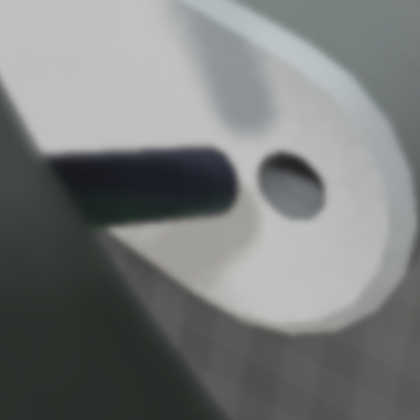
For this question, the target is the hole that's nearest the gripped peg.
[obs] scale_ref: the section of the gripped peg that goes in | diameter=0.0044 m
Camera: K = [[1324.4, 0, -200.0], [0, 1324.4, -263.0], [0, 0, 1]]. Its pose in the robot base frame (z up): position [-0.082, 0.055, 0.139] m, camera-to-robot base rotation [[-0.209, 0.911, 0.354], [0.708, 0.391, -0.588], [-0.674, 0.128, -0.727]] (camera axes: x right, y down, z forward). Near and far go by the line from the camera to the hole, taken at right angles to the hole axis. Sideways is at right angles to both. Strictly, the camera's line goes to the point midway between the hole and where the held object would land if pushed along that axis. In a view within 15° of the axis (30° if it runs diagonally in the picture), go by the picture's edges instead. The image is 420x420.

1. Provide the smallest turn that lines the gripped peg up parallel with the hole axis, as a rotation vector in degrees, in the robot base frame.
[-16, 11, 0]

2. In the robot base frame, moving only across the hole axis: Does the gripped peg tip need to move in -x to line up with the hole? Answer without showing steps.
no

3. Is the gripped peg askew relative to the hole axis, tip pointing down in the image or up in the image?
down

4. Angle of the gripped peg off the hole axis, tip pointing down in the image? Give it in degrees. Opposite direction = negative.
18.5

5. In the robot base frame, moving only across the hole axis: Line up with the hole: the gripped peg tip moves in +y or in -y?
+y

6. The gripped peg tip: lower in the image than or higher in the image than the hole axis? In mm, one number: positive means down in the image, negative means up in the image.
-3.2

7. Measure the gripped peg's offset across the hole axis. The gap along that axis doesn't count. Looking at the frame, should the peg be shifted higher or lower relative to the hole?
Lower

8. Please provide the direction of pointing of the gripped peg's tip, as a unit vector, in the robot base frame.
[0.19, 0.27, -0.94]

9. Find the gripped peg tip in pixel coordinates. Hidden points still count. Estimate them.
[214, 180]

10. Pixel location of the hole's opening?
[290, 186]

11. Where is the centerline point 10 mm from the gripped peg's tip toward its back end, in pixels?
[113, 188]

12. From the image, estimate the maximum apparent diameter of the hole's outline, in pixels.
79

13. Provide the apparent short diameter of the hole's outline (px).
59

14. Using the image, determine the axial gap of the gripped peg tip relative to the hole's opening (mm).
5.9

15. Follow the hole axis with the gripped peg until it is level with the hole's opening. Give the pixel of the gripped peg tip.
[254, 147]
